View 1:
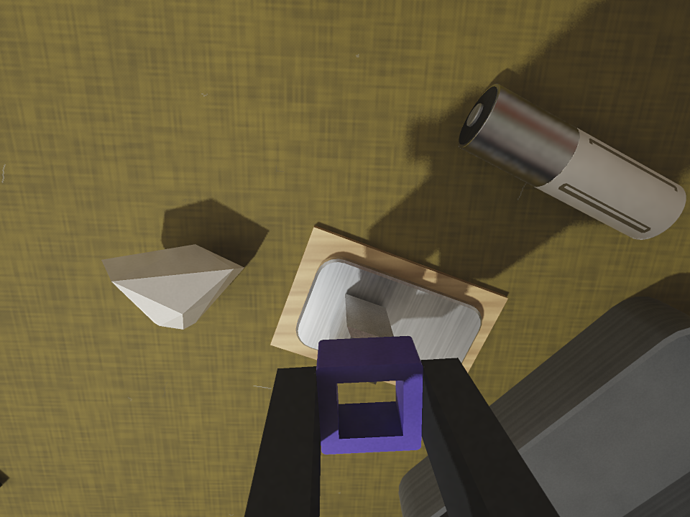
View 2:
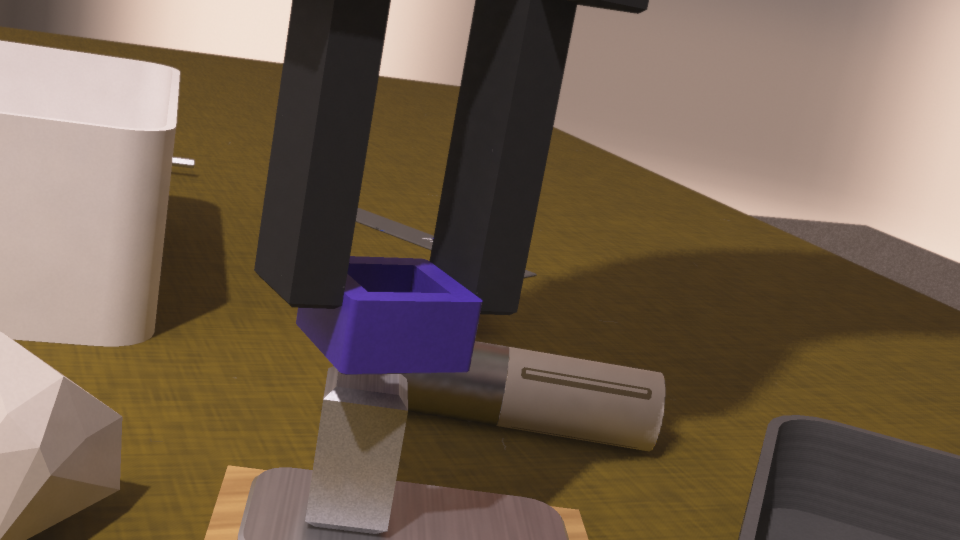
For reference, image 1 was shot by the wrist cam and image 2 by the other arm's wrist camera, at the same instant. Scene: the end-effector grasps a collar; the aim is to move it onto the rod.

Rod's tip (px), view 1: [362, 359]
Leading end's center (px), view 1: [366, 378]
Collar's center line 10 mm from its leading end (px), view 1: [369, 400]
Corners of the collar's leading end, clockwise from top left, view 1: [318, 339], [412, 335], [411, 414], [323, 418]
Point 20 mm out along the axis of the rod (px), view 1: [367, 403]
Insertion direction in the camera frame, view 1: [-0.02, -0.30, 0.95]
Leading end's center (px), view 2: [380, 347]
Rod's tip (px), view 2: [368, 379]
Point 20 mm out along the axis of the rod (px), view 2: [384, 279]
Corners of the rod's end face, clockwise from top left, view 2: [339, 363], [398, 372], [398, 395], [336, 386]
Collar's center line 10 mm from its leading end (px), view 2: [389, 297]
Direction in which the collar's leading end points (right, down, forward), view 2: [-0.17, 0.95, 0.26]
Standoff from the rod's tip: 7.0 mm
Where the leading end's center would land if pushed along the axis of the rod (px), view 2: [375, 382]
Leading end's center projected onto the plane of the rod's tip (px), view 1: [364, 364]
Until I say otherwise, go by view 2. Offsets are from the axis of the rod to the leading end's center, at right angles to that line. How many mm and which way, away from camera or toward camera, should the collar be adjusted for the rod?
1.1 mm away from the camera.
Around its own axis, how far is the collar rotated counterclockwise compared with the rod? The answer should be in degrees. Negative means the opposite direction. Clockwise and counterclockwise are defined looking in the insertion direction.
23
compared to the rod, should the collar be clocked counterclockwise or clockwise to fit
clockwise
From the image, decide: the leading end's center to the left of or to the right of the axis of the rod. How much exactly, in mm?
Right, 1.4 mm
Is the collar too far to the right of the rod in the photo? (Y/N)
Y
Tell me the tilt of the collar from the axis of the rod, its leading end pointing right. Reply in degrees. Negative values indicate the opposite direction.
0
